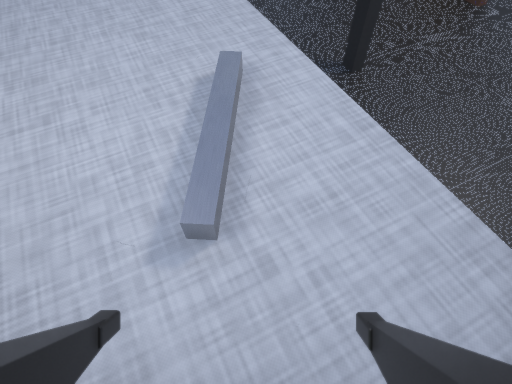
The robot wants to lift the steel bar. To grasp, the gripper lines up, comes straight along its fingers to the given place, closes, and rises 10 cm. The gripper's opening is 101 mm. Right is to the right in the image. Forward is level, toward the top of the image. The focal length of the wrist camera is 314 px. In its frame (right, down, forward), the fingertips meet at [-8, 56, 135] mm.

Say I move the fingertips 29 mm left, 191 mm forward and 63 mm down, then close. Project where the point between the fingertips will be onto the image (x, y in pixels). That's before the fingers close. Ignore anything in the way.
[217, 124]

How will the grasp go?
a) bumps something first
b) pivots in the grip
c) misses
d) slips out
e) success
e

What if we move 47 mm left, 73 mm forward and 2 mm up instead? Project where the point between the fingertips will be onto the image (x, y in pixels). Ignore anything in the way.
[158, 182]

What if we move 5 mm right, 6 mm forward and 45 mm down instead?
[252, 328]

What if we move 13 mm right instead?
[268, 321]

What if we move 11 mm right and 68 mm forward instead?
[261, 191]

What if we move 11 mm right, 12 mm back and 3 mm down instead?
[262, 352]

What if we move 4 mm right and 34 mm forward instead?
[247, 247]

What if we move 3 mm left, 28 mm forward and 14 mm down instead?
[235, 269]
